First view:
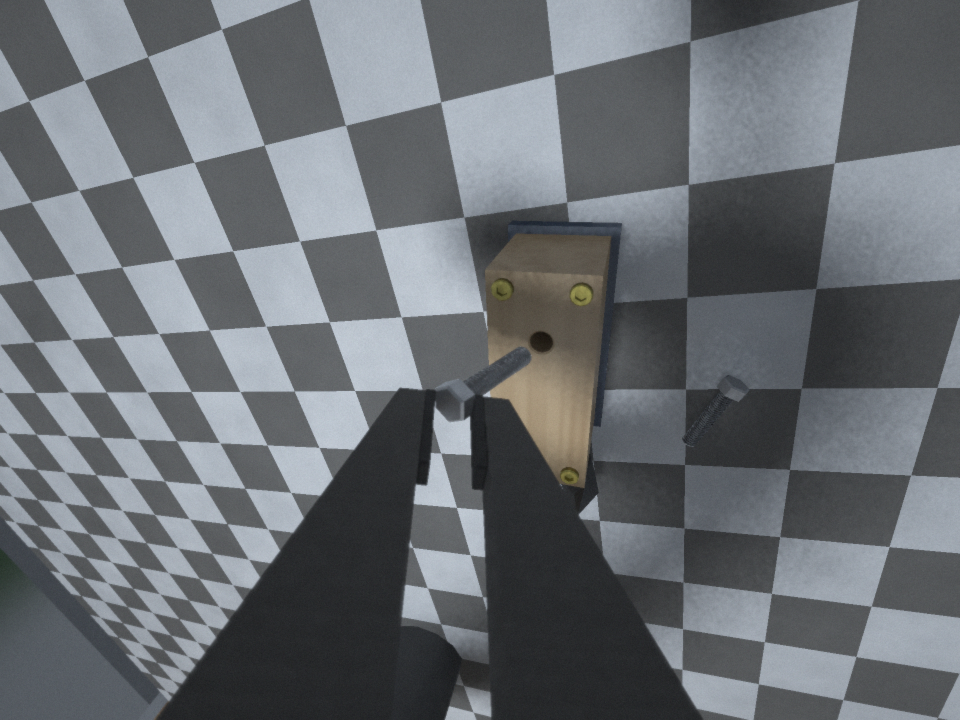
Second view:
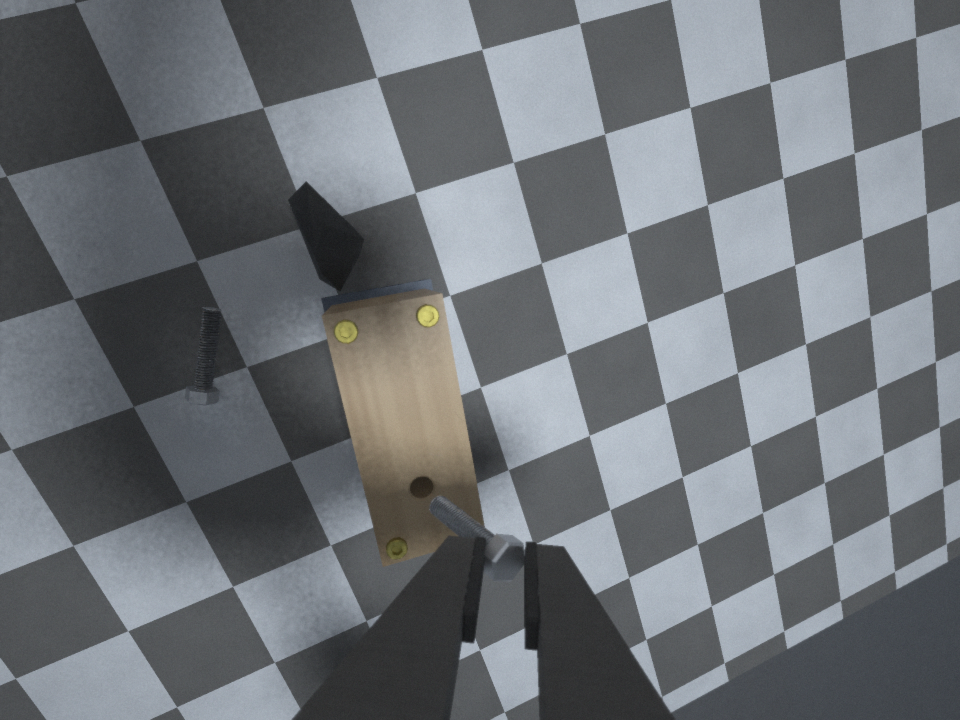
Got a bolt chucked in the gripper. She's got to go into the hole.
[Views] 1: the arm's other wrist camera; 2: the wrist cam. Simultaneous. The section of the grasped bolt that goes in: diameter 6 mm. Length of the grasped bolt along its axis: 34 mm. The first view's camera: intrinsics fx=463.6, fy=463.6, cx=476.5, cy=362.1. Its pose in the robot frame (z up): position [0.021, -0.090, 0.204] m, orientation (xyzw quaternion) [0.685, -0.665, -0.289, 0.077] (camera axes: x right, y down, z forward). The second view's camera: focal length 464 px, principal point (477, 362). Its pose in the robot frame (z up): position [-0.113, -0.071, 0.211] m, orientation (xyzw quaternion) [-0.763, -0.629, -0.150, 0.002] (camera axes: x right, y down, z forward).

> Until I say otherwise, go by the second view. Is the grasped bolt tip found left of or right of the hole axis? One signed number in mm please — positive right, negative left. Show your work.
Tip at (437, 504), hole at (421, 488)
Gap along the axis ≈ 10.8 mm
Pushed straight in, it lands at (432, 488)
Its miss has a component of 10.4 px right
Scale that way ≈ 3.27 px/mm
Offset = 10.4 / 3.27 = 3.2 mm
Final answer: 3.2
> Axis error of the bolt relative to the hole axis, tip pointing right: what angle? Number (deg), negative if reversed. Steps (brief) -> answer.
Tip at (437, 504)
30 mm back along its center line: (501, 555)
If it were straight, that would be at (457, 568)
The difference has a component of 46.0 px right
At about 4.34 px/mm, that's 46.0 / 4.34 = 10.6 mm
Its back end leans asin(10.6 / 30) = 21° that way, so its tip points left
Final answer: -21
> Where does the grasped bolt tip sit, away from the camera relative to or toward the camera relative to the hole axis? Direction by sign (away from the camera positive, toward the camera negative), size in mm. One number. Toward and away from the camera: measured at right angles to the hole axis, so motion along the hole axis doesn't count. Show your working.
The second view: tip at (437, 504), hole at (421, 488)
The first view: tip at (523, 355), hole at (541, 342)
Let g be the gap along the axis, d the offset away from the second view's camera, and s the offset to the right in the second view
s ≈ 3.2 mm
In the second view it looks 5.8 mm out along the axis: 0.45 g + 0.89 d - 0.02 s = 5.8
In the first view it looks 5.3 mm out along the axis: 0.49 g - 0.81 d + 0.32 s = 5.3
Solving: g = 10.7 mm, d = 1.2 mm
Final answer: 1.2
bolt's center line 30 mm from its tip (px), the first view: (457, 399)
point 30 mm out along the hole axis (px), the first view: (520, 395)
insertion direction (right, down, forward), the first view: [0.29, -0.49, 0.82]
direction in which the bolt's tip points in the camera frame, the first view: [0.62, -0.37, 0.69]
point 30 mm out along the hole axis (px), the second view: (436, 542)
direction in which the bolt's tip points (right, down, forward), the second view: [-0.57, -0.15, 0.81]
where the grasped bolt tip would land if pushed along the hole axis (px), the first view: (530, 339)
